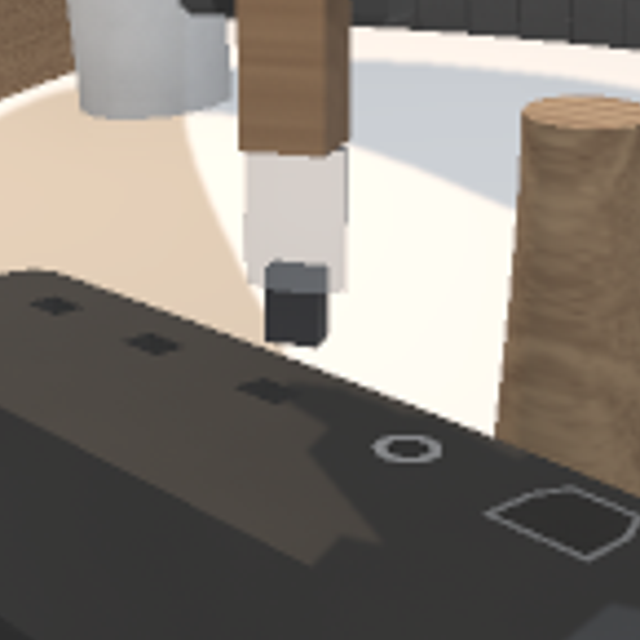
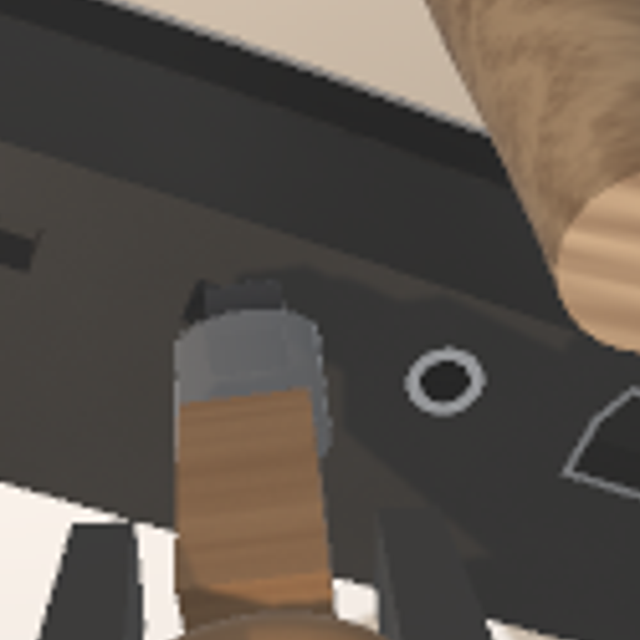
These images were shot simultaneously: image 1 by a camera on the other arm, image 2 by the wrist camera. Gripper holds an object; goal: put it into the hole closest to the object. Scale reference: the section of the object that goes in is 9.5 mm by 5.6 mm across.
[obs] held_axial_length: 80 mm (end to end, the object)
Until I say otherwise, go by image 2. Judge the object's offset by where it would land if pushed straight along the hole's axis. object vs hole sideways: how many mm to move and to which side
2 mm, left
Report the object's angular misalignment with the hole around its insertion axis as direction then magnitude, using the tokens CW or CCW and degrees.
CCW 29
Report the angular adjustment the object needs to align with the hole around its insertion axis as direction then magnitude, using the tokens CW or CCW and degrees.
CW 29
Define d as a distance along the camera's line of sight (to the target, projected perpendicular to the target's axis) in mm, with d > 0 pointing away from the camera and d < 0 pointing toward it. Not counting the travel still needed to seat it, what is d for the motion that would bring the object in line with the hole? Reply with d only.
6
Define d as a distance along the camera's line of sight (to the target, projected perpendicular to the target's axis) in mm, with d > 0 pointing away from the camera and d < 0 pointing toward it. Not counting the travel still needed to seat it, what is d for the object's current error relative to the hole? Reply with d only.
-6
